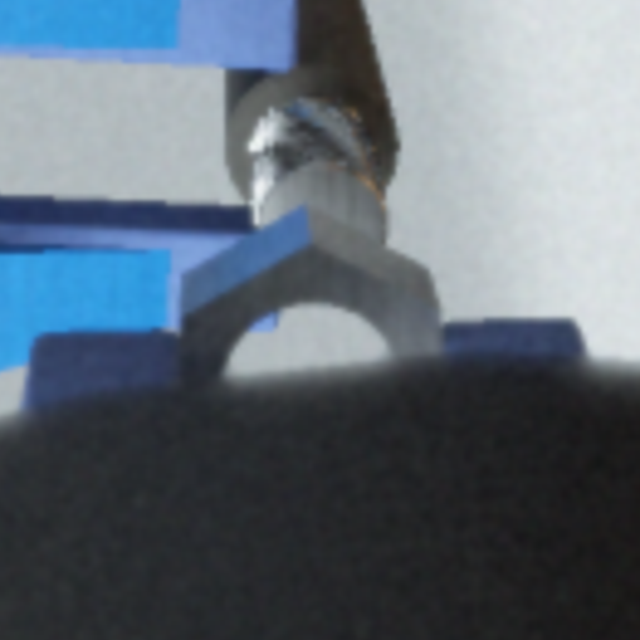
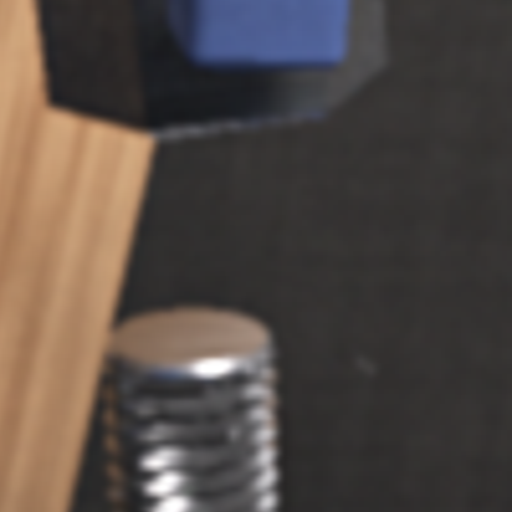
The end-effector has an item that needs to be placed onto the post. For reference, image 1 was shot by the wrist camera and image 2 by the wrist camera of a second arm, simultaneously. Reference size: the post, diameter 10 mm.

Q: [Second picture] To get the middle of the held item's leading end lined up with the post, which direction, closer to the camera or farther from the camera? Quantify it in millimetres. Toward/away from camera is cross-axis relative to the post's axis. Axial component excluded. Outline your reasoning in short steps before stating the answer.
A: The second picture: leading end at (218, 90), post at (188, 337)
The first picture: leading end at (306, 336), post at (322, 226)
Let g be the gap along the axis, d the offset away from the second picture's camera, and s the offset to the right in the second picture
s ≈ 1.9 mm
In the second picture it looks 13.2 mm out along the axis: 0.94 g + 0.35 d = 13.2
In the first picture it looks -2.0 mm across the axis (right is positive): 0.97 d - 0.23 s = -2.0
Solving: g = 14.6 mm, d = -1.6 mm
Final answer: Farther, 1.6 mm

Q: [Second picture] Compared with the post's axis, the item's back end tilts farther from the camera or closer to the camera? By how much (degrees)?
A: Closer, 1°

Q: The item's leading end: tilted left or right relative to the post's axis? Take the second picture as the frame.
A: Right
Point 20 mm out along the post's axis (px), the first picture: (338, 346)
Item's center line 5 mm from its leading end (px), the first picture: (309, 364)
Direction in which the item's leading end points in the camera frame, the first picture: [-0.09, -0.26, 0.96]
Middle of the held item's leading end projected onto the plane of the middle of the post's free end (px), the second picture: (222, 346)
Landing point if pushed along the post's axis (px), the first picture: (298, 249)

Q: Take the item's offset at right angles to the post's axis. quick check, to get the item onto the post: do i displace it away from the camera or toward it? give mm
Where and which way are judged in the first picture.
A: toward the camera, 1.6 mm

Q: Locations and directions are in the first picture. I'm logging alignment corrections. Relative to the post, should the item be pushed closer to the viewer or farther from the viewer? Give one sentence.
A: It should be pushed closer to the viewer.
